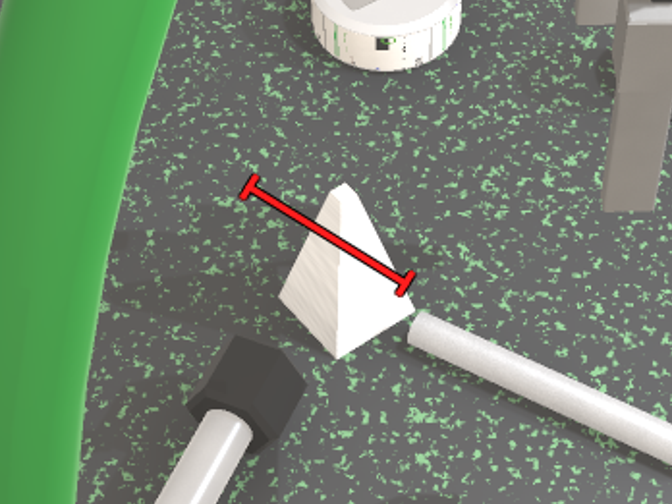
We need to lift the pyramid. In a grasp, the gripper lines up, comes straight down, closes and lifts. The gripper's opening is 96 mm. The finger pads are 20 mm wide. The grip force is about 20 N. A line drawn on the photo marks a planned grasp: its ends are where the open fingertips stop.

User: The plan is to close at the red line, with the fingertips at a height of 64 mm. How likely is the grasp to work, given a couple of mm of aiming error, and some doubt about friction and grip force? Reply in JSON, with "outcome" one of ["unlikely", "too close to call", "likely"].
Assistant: {"outcome": "likely"}
